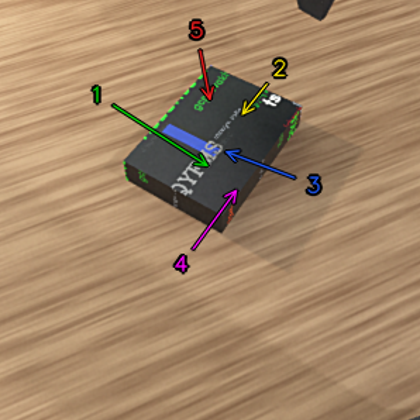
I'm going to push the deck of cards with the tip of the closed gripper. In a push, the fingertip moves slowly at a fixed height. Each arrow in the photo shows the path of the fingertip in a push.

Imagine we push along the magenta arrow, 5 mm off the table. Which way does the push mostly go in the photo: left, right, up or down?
up

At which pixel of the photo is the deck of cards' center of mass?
[215, 142]

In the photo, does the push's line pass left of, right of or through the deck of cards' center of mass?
Right of it

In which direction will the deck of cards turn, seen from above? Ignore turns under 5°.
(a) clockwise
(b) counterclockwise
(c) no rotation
b
